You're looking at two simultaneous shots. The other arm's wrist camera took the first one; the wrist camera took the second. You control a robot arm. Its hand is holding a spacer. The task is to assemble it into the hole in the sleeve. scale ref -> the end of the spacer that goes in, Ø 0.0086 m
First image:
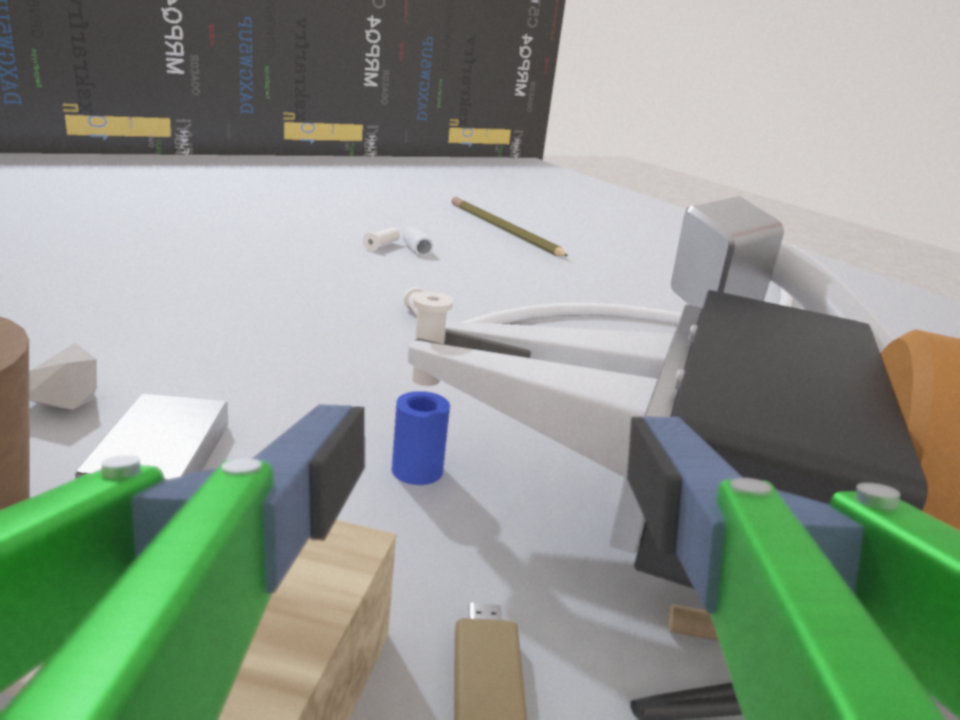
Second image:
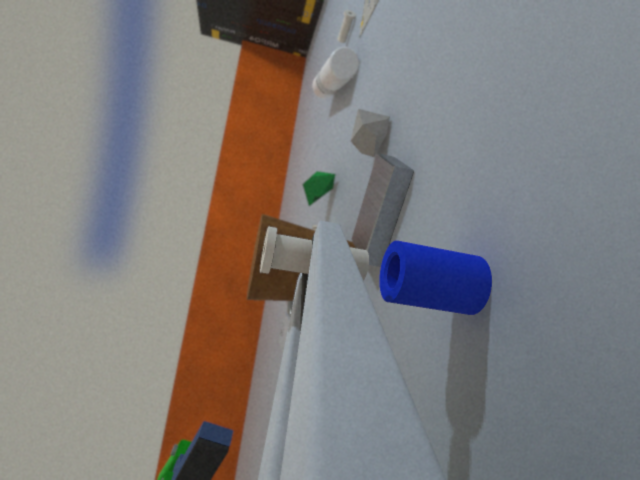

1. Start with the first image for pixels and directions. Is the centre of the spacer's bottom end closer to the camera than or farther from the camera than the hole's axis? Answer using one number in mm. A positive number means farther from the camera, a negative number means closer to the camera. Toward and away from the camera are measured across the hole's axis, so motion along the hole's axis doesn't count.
0.0
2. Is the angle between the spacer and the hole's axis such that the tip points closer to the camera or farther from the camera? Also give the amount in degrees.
Farther, 0.1°
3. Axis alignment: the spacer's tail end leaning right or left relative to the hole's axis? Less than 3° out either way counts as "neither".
neither
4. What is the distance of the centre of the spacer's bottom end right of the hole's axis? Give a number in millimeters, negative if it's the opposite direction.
0.2
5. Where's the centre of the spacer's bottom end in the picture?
(426, 379)
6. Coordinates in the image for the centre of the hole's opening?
(423, 403)
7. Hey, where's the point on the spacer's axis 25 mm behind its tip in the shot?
(433, 302)
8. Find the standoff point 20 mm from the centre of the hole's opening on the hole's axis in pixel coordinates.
(428, 344)
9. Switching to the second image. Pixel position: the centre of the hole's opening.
(391, 271)
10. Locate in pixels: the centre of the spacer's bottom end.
(363, 266)
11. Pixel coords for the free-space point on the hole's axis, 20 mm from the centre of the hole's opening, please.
(319, 258)
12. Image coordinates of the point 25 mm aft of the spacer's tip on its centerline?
(269, 250)
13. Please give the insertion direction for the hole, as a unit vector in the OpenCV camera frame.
[0.96, 0.18, 0.20]
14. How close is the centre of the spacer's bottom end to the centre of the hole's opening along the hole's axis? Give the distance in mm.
8.1 mm
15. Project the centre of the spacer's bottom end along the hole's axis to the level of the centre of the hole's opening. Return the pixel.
(391, 271)
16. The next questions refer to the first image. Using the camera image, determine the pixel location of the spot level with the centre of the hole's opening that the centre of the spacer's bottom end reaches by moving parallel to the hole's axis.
(423, 403)
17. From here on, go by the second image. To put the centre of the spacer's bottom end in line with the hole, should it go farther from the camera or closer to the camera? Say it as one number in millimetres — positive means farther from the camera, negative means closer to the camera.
0.2
